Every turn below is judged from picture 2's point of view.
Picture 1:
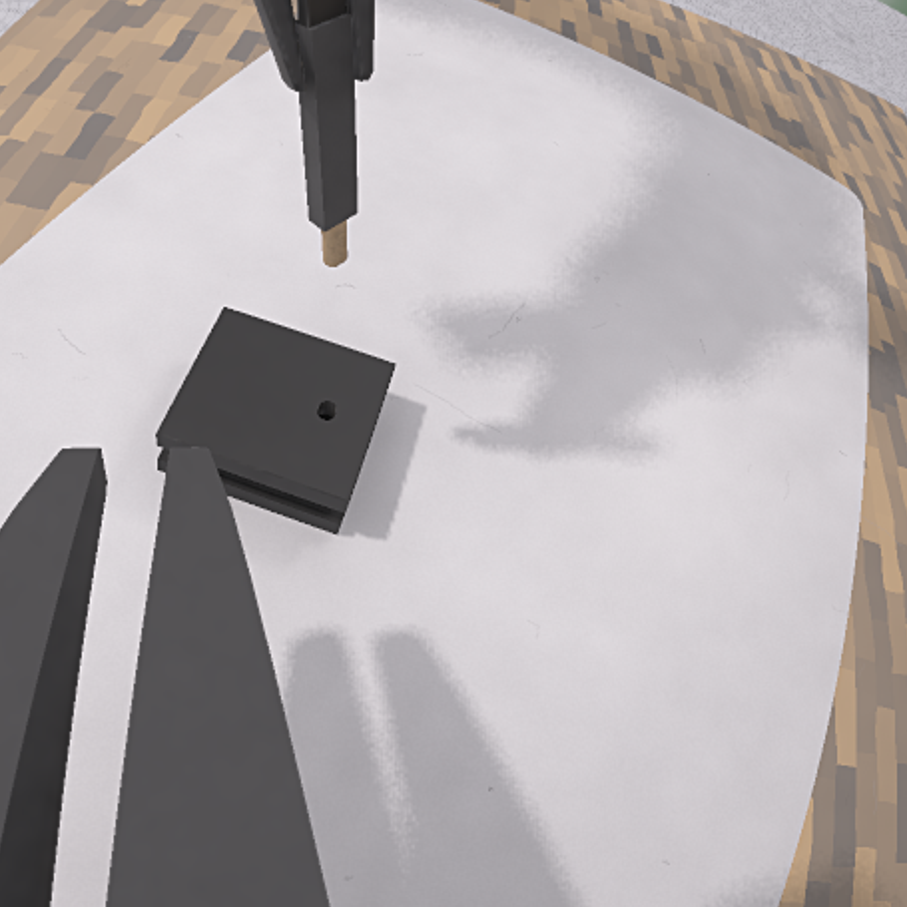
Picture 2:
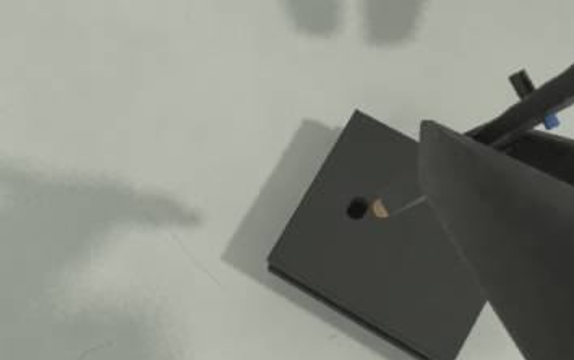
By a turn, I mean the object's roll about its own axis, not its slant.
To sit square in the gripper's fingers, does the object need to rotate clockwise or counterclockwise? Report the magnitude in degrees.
25° clockwise
